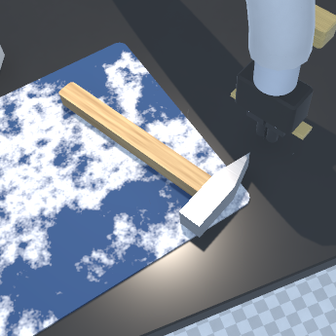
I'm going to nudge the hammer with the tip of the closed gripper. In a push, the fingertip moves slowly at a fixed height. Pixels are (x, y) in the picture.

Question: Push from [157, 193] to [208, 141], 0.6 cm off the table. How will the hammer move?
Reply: It slides, and turns clockwise by about 60° (seen from above).
